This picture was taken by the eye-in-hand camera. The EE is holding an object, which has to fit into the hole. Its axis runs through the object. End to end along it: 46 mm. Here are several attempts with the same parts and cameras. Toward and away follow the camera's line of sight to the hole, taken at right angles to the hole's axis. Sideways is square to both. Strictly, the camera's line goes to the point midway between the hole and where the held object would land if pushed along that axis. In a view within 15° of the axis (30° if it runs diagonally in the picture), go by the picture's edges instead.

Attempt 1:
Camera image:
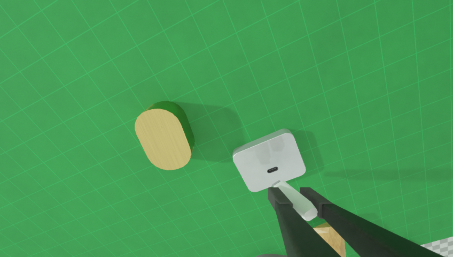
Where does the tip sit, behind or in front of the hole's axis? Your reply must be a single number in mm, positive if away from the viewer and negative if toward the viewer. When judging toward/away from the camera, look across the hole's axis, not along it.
+3.2
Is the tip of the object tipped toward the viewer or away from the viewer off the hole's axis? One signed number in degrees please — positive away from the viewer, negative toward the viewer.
+10.8

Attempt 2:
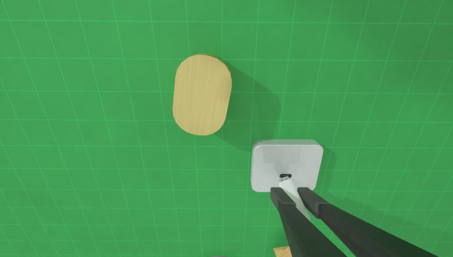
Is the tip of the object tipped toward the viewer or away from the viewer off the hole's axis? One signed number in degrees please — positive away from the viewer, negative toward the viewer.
0.0
